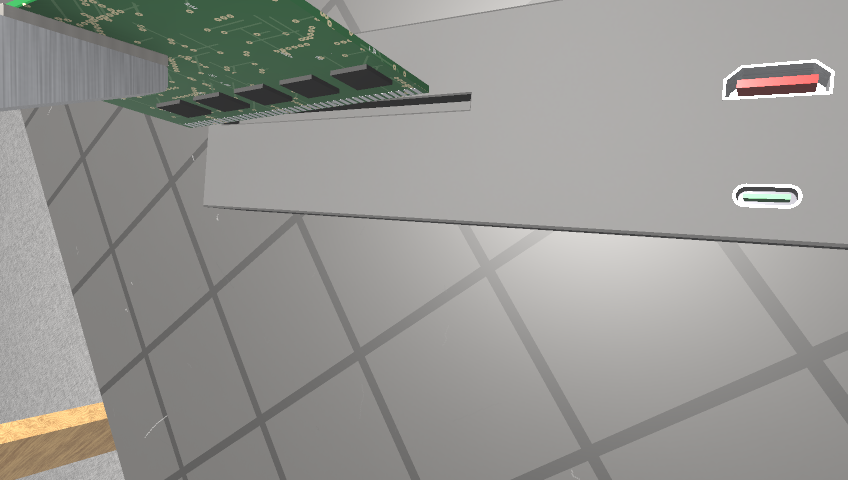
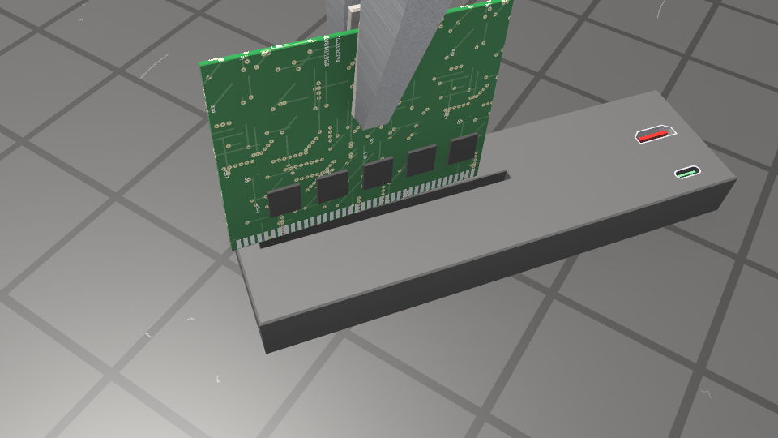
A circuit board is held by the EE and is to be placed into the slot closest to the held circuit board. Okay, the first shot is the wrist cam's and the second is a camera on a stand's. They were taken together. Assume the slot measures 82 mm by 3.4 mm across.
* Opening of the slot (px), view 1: (327, 111)
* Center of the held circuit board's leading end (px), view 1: (294, 110)
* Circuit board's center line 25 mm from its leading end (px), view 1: (216, 77)
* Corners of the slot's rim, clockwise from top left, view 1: (223, 112), (469, 93), (468, 109), (222, 124)
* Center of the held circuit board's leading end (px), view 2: (361, 209)
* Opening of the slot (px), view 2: (390, 207)
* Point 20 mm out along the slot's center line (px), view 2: (392, 162)
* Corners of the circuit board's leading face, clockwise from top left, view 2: (236, 245), (469, 174), (471, 177), (238, 249)
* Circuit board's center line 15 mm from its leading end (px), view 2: (362, 173)
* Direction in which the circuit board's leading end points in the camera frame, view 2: [-0.06, 0.68, 0.73]
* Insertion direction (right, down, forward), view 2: [-0.03, 0.62, 0.78]
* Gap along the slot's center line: 0.002 m
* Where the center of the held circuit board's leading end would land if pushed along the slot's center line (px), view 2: (361, 214)
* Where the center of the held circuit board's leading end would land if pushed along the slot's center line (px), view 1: (300, 112)

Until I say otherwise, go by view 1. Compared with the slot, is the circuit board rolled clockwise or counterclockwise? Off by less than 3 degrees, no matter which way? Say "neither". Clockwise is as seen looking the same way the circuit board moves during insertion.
Counterclockwise

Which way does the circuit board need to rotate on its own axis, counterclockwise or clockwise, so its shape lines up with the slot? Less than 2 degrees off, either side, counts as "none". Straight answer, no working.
Clockwise

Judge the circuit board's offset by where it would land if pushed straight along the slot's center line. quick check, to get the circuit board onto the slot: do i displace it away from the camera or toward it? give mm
toward the camera, 9 mm

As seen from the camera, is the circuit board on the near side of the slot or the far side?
far

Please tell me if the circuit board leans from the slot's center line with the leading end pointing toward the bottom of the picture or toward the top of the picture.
Down

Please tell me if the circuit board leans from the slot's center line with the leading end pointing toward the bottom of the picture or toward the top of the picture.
Down

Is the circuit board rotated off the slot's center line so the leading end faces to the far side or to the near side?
Far side

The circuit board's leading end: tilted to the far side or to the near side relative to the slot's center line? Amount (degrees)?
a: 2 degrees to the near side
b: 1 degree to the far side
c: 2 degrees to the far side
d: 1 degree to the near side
c

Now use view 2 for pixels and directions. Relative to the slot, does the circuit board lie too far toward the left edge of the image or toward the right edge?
It lies too far toward the left edge.
